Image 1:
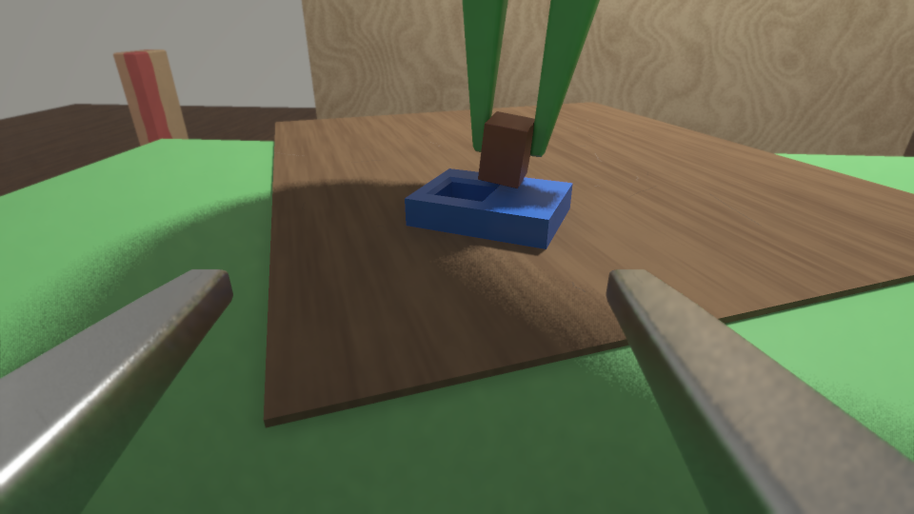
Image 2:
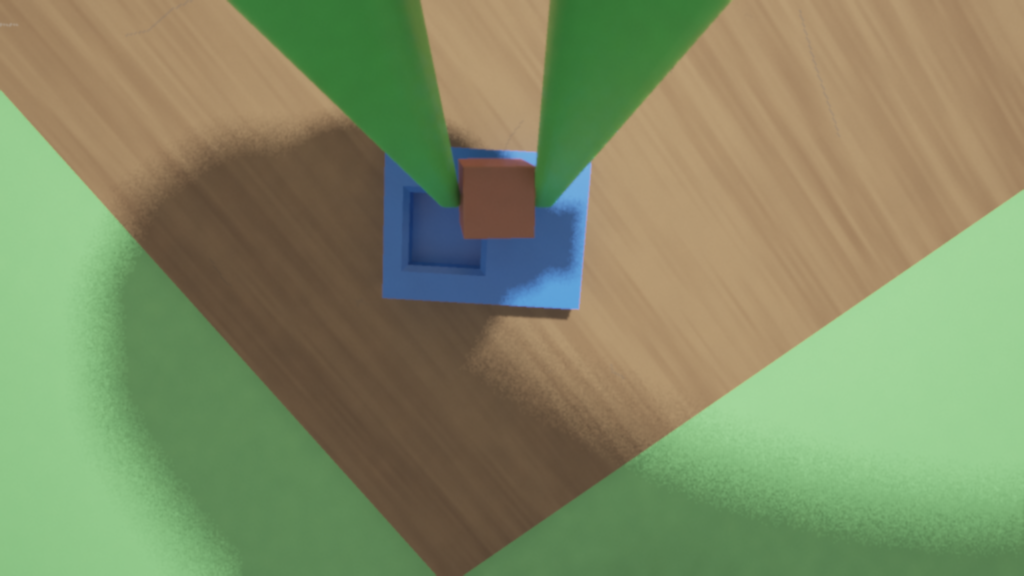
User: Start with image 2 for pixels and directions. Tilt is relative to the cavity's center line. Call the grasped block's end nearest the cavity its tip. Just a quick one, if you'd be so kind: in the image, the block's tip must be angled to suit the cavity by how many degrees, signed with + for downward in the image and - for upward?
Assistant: +5°

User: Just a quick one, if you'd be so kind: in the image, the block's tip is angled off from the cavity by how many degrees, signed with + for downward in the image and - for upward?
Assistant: -5°

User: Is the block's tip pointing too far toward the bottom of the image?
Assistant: No

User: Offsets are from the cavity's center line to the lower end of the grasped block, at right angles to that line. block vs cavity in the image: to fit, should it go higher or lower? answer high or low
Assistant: low

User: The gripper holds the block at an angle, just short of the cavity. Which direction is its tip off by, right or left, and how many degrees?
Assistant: Left, 7 degrees

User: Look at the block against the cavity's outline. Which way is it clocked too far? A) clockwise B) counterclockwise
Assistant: B

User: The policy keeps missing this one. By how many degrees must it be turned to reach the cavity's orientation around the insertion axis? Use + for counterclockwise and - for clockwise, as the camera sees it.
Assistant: -3°

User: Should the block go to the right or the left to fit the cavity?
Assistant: It should go to the left.
